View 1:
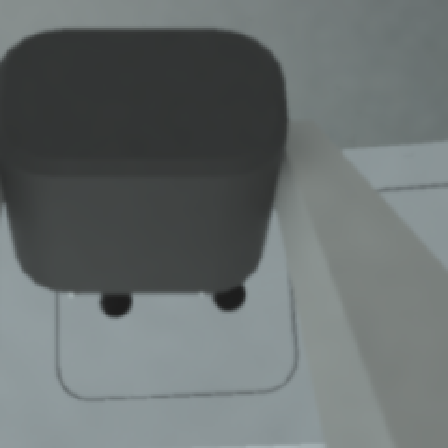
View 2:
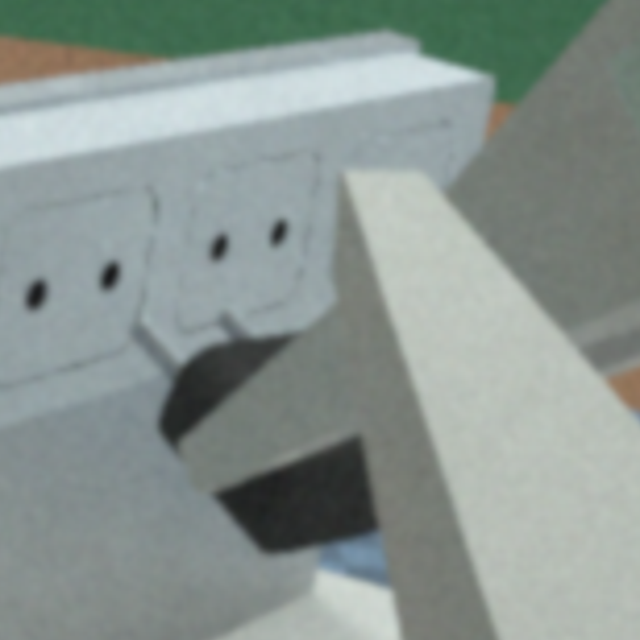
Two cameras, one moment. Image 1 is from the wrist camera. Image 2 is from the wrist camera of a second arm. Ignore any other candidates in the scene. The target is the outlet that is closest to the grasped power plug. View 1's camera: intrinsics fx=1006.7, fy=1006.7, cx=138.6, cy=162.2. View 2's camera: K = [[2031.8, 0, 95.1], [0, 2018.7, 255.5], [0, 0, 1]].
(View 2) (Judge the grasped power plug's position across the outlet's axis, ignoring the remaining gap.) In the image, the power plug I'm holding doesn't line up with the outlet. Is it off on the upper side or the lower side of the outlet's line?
upper
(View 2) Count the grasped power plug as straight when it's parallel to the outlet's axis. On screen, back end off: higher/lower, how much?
Lower, 20°
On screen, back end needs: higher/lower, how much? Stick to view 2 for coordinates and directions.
Higher, 20°
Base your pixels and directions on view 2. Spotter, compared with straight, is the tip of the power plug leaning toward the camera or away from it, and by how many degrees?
Away from the camera, 3°
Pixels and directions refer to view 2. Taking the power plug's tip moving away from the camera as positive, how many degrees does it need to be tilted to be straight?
-3°
